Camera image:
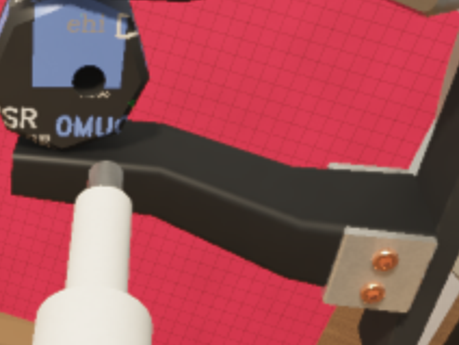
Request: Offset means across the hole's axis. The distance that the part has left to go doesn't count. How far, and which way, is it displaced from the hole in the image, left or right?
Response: 2 mm right
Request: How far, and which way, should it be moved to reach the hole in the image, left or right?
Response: 2 mm left
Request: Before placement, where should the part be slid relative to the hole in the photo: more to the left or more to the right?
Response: It should be slid more to the left.
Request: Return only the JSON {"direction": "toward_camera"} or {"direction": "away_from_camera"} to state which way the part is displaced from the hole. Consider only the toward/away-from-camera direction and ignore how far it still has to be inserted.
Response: {"direction": "away_from_camera"}
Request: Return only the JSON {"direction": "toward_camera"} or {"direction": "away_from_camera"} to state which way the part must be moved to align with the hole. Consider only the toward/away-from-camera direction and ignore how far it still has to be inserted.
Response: {"direction": "toward_camera"}
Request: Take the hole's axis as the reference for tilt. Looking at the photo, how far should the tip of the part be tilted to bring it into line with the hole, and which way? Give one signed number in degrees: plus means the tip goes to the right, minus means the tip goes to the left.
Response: -6°
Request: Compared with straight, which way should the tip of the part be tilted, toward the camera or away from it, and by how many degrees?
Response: Away from the camera, 9°
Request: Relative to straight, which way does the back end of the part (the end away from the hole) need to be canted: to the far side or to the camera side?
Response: Camera side
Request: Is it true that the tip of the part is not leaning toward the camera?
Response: No
